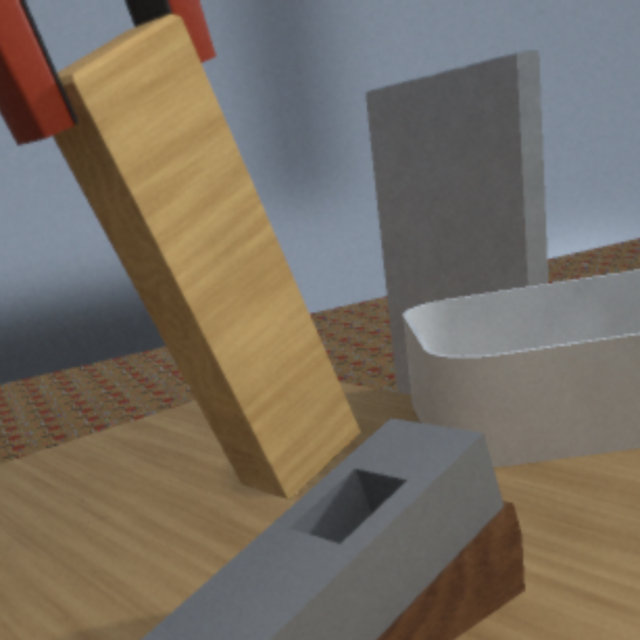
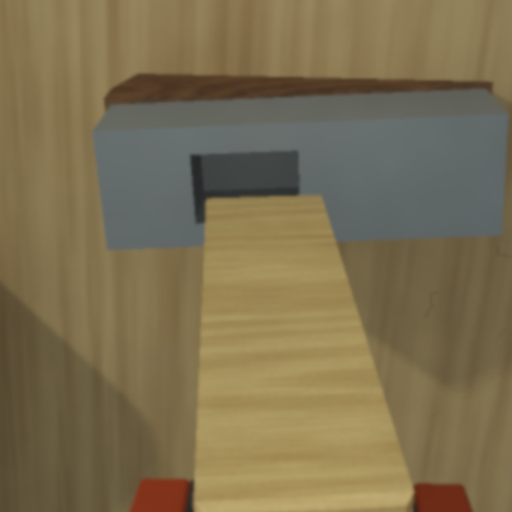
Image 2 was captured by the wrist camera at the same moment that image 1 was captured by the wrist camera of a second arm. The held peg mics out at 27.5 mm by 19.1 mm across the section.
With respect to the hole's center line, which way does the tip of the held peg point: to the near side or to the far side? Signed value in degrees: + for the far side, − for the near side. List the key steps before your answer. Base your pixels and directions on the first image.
If it were straight, the held peg would be seen about 61° from end-on
It's seen about 59° from end-on
Its back end leans 61 - 59 = 2° to the near side, so its tip points to the far side
=> +2
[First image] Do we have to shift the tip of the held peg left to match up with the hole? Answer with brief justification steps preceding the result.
Tip at (302, 461), hole at (348, 504)
Gap along the axis ≈ 16.3 mm
Pushed straight in, it lands at (322, 511)
Its miss has a component of 26.4 px left
Scale that way ≈ 3.76 px/mm
Offset = 26.4 / 3.76 = 7.0 mm
=> no
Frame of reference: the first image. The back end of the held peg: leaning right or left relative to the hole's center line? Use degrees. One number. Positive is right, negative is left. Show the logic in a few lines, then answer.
Tip at (302, 461)
50 mm back along its center line: (220, 294)
If it were straight, that would be at (230, 286)
The difference has a component of 12.0 px left
At about 4.35 px/mm, that's 12.0 / 4.35 = 2.8 mm
Its back end leans asin(2.8 / 50) = 3° that way, so its tip points right
=> -3
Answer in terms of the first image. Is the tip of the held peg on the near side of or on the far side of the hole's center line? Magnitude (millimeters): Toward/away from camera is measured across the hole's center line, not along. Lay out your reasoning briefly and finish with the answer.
The first image: tip at (302, 461), hole at (348, 504)
The second image: tip at (264, 231), hole at (246, 187)
Let g be the gap along the axis, d the offset away from the first image's camera, and s the offset to the right in the first image
s ≈ -7.0 mm
In the first image it looks 14.5 mm out along the axis: 0.84 g + 0.54 d + 0.01 s = 14.5
In the second image it looks 10.1 mm out along the axis: 0.36 g + 0.84 d - 0.41 s = 10.1
Solving: g = 16.3 mm, d = 1.6 mm
=> 1.6 mm to the far side
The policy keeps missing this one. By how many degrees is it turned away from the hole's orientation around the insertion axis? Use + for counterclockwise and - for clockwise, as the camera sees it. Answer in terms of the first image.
-2°
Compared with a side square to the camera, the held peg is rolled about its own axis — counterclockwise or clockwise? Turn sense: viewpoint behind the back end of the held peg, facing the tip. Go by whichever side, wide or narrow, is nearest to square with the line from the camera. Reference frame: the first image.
counterclockwise
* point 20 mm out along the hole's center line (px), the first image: (324, 442)
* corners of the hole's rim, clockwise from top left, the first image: (288, 528), (354, 468), (407, 480), (340, 544)
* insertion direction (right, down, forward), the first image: [0.36, 0.79, 0.50]
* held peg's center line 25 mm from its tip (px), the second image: (269, 278)
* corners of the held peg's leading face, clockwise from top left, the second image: (211, 201), (315, 197), (315, 261), (213, 264)
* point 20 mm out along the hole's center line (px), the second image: (242, 218)
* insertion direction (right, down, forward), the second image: [0.02, -0.35, 0.94]
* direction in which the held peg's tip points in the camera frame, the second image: [-0.05, -0.34, 0.94]
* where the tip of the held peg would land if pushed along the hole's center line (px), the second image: (265, 206)
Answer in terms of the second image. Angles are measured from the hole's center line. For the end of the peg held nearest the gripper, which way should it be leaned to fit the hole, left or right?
left
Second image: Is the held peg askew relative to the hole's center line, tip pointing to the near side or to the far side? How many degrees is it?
1° to the far side
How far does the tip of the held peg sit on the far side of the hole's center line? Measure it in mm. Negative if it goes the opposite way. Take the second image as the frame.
+4.7
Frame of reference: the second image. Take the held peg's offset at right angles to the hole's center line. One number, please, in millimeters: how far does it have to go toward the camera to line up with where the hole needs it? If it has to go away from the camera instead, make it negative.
+4.7 mm
